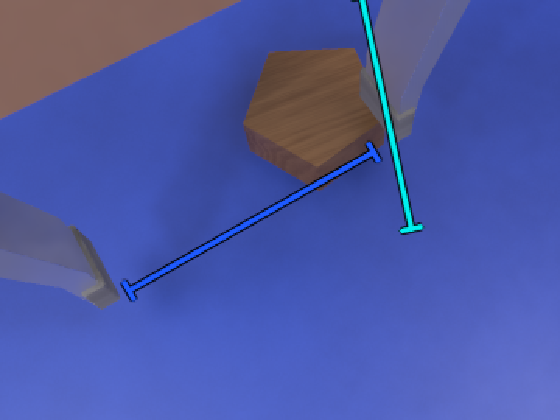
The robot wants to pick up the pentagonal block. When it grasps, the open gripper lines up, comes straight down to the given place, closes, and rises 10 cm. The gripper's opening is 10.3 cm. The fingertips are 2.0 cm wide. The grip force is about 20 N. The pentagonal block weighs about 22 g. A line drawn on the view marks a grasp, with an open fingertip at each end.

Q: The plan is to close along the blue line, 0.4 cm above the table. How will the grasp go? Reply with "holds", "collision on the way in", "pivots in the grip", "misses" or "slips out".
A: collision on the way in
